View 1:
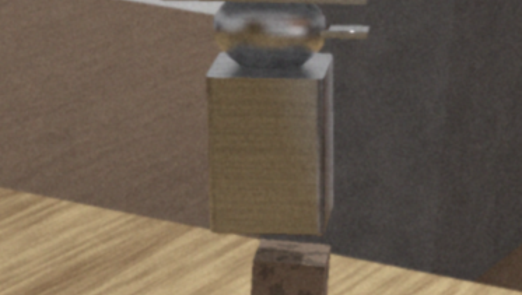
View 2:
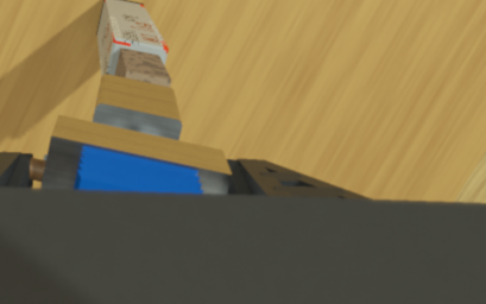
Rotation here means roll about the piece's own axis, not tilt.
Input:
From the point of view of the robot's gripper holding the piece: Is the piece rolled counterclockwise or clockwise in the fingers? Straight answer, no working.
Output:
clockwise
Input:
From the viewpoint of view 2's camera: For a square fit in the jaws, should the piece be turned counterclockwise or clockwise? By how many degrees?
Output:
11° counterclockwise
